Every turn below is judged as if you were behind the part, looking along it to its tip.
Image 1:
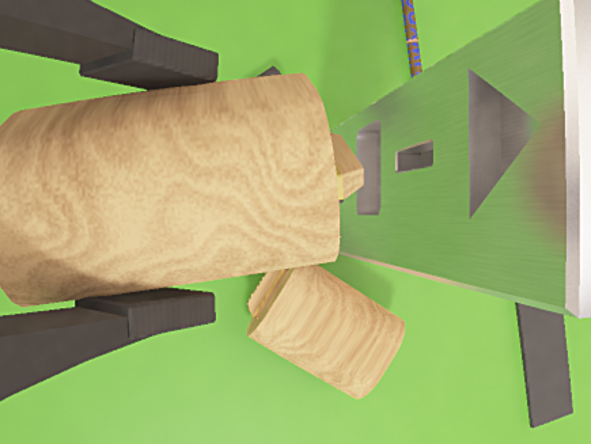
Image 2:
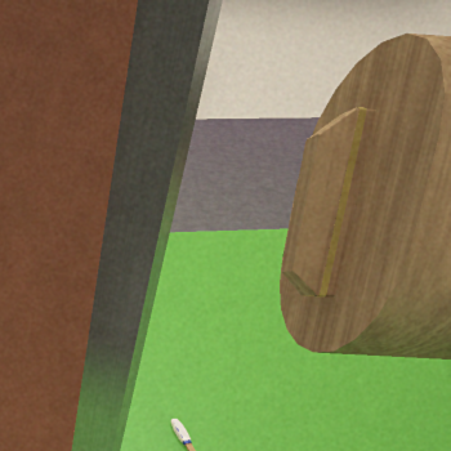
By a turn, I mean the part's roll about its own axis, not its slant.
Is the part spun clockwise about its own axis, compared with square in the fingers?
Yes

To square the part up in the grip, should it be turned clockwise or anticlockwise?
Anticlockwise

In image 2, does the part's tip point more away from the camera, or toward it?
Toward
